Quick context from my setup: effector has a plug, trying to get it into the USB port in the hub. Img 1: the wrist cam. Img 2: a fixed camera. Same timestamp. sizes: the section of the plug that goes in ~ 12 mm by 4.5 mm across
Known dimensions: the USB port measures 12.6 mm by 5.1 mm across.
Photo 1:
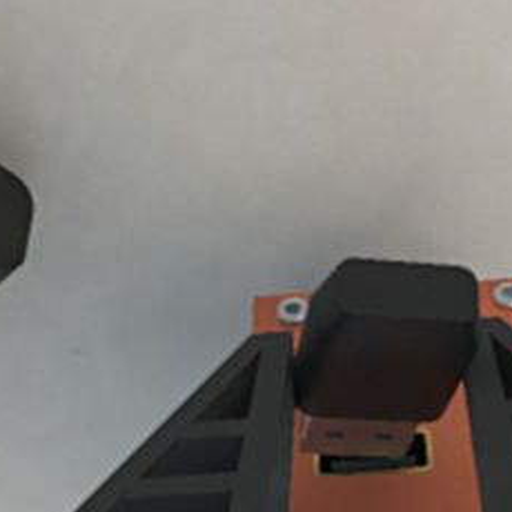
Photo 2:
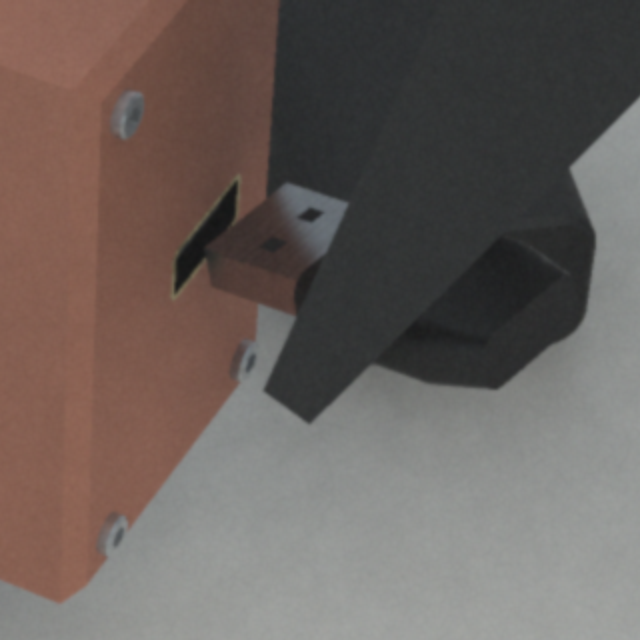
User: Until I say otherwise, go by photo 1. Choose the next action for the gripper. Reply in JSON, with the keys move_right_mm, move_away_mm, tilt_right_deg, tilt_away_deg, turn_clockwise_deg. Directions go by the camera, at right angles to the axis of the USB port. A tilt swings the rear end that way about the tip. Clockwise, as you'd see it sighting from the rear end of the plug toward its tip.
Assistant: {"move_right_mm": 2.3, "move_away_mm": -0.2, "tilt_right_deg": -12, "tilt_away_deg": 15, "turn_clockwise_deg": 0}
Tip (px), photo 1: (350, 437)
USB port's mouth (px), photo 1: (372, 453)
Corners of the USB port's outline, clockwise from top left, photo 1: (318, 439), (426, 431), (428, 467), (318, 475)
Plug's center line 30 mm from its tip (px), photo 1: (402, 303)
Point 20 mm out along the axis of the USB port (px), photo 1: (359, 336)
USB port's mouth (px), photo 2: (205, 236)
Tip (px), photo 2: (248, 234)
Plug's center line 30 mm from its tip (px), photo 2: (508, 323)
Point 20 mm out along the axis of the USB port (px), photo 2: (404, 308)
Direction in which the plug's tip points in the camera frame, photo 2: [-0.71, -0.31, 0.63]
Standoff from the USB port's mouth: 3 mm
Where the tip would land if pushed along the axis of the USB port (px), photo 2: (217, 222)
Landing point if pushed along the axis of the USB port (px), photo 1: (353, 454)
